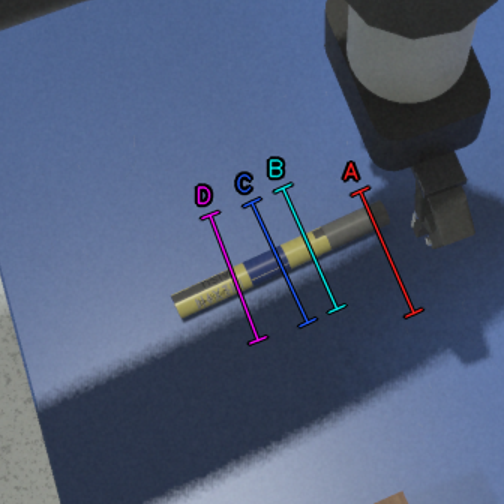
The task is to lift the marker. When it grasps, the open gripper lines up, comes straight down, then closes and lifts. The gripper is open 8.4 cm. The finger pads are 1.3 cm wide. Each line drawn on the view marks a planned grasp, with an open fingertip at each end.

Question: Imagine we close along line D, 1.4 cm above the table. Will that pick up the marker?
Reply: No.
